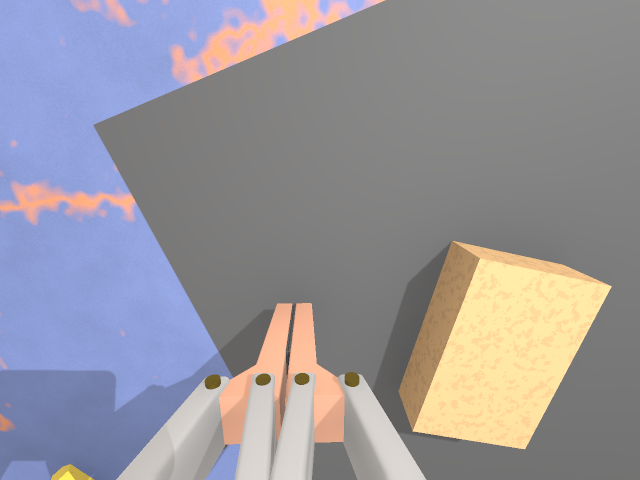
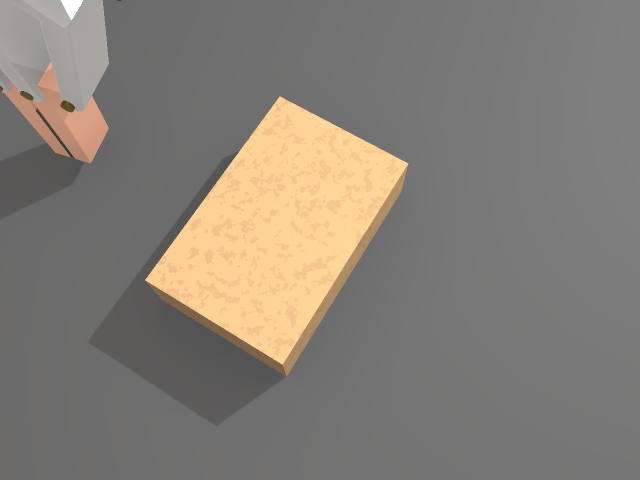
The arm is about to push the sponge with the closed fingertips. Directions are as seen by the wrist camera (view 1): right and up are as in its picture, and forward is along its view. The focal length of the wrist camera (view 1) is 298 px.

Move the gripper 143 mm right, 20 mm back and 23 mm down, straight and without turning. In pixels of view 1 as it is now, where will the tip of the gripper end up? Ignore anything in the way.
[637, 389]

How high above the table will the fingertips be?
38 mm

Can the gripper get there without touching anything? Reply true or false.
false

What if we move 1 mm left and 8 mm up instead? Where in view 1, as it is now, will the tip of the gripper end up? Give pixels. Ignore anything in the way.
[292, 303]

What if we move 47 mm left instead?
[198, 320]
